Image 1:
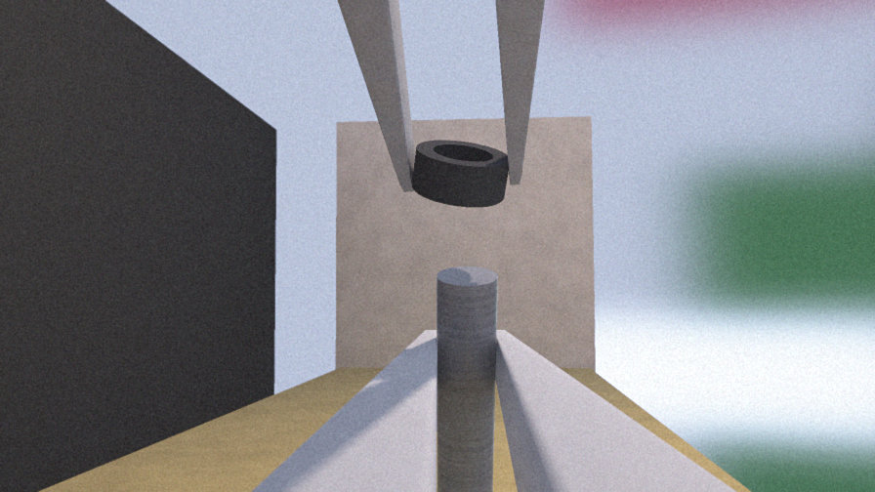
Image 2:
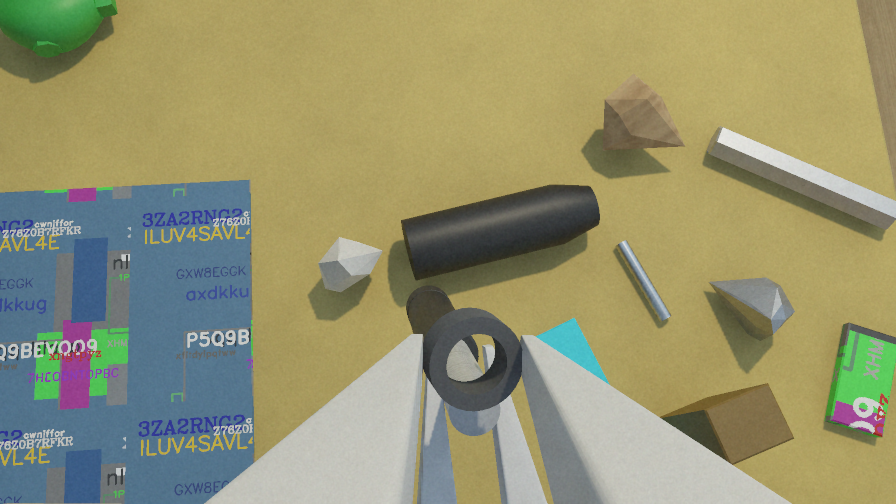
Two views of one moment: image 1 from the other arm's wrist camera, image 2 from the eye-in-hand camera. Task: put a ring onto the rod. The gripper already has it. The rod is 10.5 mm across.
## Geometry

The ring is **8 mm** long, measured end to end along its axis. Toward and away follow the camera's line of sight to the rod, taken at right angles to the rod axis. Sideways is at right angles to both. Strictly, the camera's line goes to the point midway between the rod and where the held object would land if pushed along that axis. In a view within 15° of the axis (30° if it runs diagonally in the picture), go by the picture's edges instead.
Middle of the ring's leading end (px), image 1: (457, 192)
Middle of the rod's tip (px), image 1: (467, 275)
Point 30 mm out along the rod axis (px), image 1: (469, 99)
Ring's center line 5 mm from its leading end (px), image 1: (461, 166)
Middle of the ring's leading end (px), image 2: (466, 352)
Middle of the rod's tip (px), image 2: (474, 410)
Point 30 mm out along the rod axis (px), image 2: (498, 463)
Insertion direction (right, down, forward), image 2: [-0.10, -0.10, 0.99]
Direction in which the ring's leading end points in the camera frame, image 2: [-0.23, -0.16, 0.96]
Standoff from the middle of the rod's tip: 11.3 mm
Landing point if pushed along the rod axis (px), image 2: (459, 340)
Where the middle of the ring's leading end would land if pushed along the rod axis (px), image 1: (457, 250)
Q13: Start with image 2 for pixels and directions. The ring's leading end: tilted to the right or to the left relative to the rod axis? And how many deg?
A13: 5 deg left
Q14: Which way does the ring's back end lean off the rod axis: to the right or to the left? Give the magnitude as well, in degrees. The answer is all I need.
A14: 5 deg right
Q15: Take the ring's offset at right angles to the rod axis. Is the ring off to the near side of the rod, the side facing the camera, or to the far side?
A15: near
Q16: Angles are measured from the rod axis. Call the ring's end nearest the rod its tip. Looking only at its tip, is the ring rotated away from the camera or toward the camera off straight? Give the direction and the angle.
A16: Toward the camera, 7°
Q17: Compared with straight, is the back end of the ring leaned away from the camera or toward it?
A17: Away from the camera
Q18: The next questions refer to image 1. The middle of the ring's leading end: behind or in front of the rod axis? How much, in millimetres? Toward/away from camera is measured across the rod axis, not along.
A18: 14.7 mm behind
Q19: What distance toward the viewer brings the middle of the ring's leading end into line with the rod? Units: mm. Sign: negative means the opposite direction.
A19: 14.7
